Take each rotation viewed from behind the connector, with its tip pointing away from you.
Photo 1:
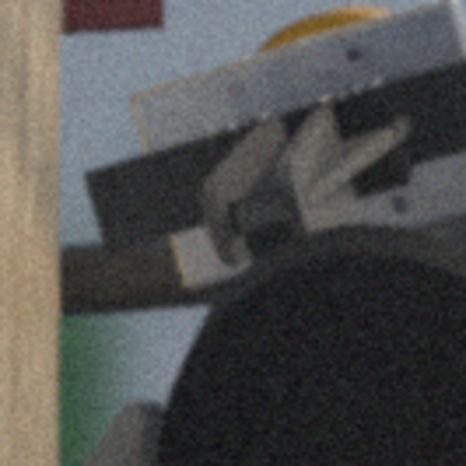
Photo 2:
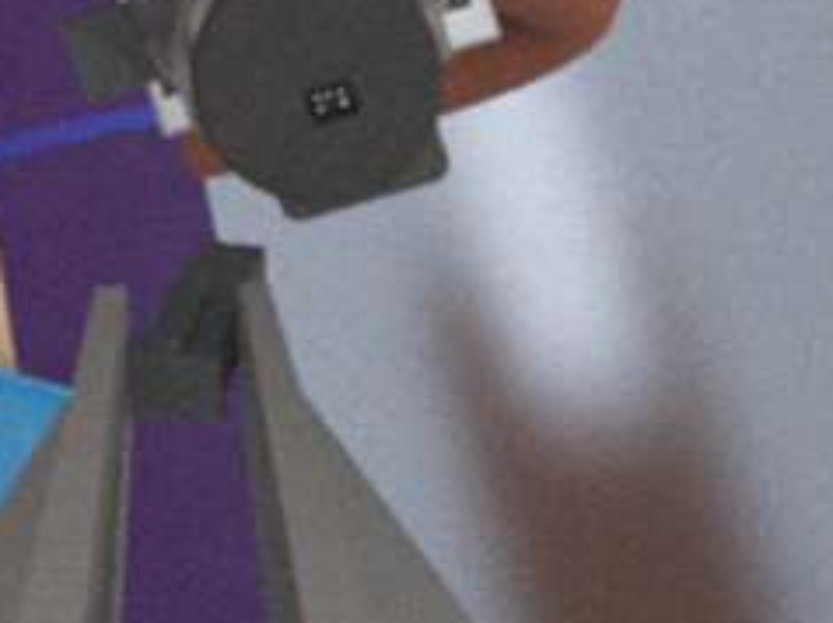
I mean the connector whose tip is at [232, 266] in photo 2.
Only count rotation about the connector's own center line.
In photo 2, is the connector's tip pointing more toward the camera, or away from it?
Away
